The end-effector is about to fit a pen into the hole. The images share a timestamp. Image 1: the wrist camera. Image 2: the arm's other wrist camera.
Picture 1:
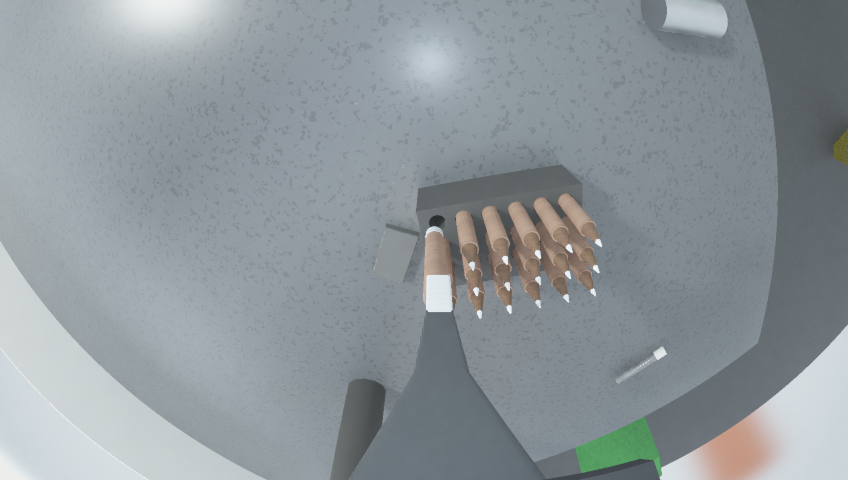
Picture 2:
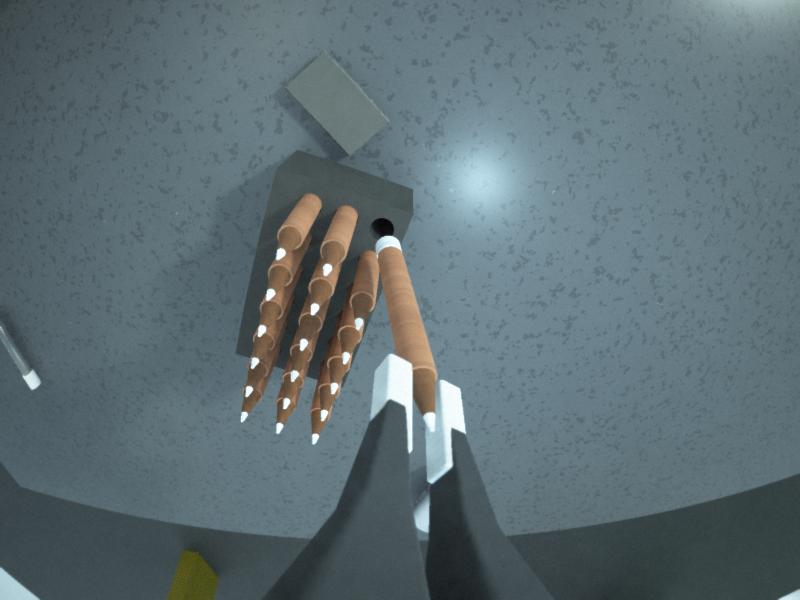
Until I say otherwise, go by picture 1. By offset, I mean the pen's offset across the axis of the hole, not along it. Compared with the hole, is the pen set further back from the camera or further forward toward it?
Further forward

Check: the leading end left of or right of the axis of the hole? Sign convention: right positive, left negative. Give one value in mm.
-2

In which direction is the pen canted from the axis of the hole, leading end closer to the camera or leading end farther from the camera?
farther

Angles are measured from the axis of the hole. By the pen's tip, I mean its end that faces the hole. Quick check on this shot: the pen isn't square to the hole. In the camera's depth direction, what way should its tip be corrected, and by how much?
Toward the camera, 11°
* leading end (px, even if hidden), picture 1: [434, 234]
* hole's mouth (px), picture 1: [437, 222]
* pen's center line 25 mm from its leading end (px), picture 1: [434, 250]
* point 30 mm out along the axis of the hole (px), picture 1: [438, 248]
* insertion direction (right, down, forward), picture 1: [0.02, -0.51, 0.86]
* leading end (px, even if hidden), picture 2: [387, 245]
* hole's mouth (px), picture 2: [382, 229]
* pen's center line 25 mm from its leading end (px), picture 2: [395, 279]
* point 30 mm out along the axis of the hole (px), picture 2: [377, 258]
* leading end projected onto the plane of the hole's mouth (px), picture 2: [389, 228]
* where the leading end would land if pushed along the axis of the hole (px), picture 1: [434, 219]

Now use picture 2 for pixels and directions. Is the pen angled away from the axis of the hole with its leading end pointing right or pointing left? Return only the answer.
left

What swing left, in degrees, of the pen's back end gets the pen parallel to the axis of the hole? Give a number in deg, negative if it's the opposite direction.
10
